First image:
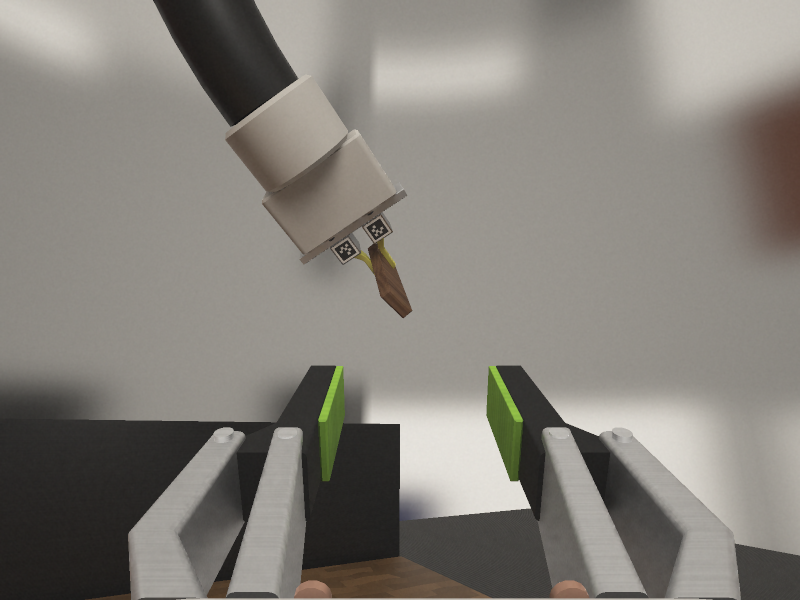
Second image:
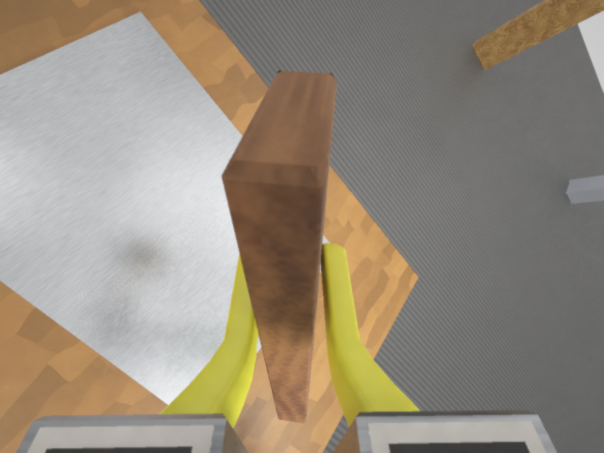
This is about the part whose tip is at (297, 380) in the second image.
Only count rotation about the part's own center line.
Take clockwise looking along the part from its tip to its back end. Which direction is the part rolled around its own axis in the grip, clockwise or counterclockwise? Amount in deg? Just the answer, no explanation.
Counterclockwise, 8 degrees
